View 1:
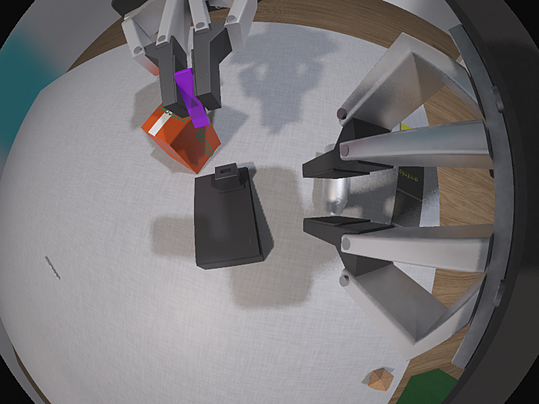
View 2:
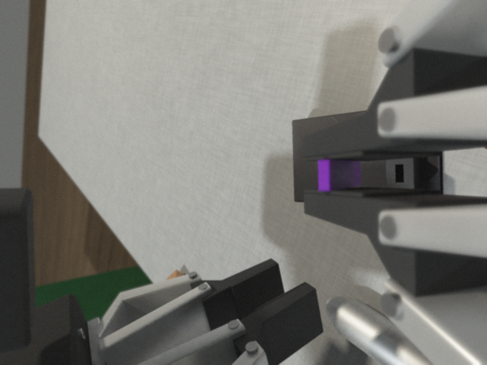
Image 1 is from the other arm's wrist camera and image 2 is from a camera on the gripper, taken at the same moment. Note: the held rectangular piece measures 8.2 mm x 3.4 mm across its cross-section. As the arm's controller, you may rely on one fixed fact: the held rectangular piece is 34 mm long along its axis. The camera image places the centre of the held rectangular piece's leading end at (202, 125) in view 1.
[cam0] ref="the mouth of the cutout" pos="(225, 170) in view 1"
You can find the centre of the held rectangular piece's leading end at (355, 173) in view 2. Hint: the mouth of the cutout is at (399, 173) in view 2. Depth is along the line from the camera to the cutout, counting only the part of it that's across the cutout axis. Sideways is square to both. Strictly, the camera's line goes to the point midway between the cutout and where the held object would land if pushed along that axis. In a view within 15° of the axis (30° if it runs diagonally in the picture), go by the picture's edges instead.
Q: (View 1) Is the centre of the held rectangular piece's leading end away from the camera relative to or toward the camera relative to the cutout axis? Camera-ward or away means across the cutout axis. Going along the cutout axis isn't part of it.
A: toward

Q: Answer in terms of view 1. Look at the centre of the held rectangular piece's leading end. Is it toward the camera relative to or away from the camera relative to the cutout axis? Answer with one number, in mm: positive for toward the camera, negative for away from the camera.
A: 4.6

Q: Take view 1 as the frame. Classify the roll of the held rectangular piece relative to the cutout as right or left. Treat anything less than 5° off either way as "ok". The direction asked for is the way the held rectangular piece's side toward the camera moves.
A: ok

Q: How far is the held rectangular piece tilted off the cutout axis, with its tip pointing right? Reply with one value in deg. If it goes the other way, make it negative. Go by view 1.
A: -1

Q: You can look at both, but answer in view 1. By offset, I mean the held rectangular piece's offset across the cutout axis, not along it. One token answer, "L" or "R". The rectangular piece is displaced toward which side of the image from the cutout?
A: L

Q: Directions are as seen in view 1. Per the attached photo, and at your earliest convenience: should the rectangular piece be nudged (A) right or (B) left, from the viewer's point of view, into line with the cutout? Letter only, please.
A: A

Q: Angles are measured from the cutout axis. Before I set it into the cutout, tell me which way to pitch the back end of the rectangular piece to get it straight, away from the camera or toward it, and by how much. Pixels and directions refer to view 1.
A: Toward the camera by 3°

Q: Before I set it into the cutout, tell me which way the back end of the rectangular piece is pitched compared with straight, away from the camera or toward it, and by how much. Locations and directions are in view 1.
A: Away from the camera by 3°

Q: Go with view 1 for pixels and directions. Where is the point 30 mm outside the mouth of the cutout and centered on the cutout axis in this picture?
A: (214, 144)

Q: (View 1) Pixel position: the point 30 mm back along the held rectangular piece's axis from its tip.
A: (185, 78)

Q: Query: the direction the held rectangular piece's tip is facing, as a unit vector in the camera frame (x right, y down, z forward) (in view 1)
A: [0.06, 0.49, 0.87]

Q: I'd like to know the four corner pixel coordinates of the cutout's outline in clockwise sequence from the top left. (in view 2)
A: (395, 164), (403, 164), (403, 182), (395, 182)

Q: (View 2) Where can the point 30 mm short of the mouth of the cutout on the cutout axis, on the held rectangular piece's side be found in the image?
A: (384, 173)

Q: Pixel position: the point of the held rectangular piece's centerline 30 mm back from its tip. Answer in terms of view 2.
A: (328, 175)

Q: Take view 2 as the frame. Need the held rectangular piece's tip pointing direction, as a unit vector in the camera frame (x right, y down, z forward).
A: [0.53, -0.04, 0.85]

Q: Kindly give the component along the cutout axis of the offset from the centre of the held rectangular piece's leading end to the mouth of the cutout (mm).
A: 51.1 mm

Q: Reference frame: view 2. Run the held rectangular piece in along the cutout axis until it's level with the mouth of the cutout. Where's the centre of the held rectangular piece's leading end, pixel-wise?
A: (388, 172)

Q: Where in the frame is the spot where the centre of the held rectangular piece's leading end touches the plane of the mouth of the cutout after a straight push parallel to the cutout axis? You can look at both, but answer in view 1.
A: (225, 176)

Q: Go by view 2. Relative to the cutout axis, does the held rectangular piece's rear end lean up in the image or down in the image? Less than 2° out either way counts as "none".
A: none
